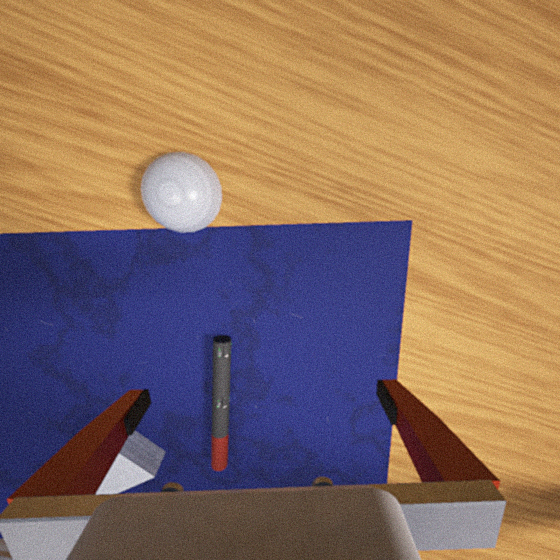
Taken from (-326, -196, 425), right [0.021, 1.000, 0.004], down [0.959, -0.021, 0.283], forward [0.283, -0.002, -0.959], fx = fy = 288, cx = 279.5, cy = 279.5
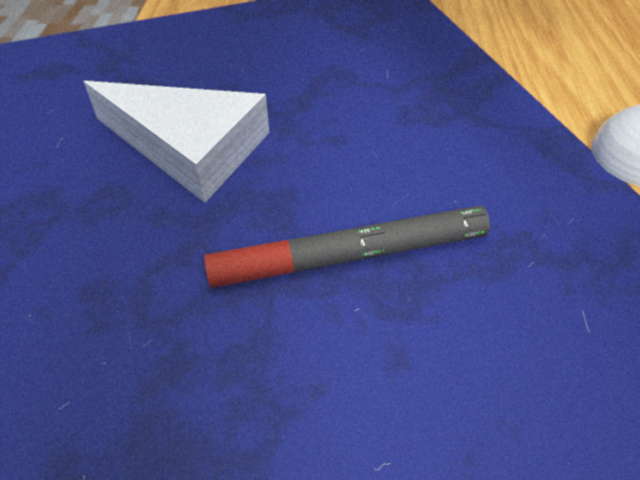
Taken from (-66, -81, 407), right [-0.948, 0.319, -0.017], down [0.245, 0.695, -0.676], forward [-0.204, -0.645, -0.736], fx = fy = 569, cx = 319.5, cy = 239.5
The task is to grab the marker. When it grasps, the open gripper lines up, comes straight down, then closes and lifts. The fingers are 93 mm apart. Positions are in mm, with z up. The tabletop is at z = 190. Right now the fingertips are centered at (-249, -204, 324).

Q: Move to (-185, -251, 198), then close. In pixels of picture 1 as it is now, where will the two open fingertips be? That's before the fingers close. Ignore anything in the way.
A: (168, 362) and (272, 358)

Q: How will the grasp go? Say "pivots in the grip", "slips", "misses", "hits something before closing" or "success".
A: success

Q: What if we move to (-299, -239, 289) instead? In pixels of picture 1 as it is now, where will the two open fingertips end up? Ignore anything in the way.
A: (93, 259) and (287, 250)

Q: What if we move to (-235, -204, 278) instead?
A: (187, 362) and (348, 355)

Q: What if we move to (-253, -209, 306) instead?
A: (156, 361) and (354, 353)

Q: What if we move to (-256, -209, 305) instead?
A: (156, 355) and (354, 347)
